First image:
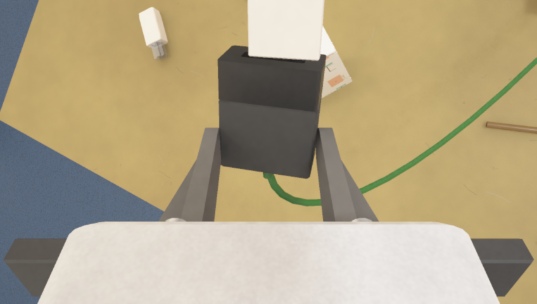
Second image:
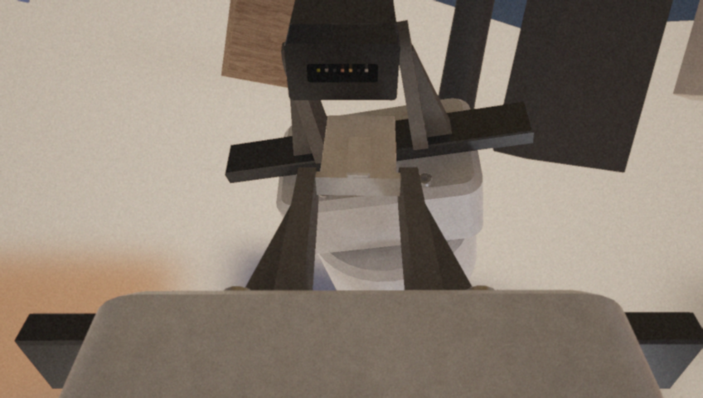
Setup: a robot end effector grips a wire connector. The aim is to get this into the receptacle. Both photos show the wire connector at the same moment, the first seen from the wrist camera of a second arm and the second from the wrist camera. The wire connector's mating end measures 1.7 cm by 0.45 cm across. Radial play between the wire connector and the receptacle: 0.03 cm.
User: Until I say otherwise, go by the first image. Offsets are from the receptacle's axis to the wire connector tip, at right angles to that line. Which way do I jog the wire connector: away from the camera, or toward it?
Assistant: away
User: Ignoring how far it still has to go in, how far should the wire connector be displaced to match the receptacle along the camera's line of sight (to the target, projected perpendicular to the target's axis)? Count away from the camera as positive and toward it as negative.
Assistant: +12.3 mm
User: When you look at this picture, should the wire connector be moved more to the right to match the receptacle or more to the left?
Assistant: left
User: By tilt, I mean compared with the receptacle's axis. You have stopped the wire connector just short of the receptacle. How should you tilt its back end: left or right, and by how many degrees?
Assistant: Right, 2°
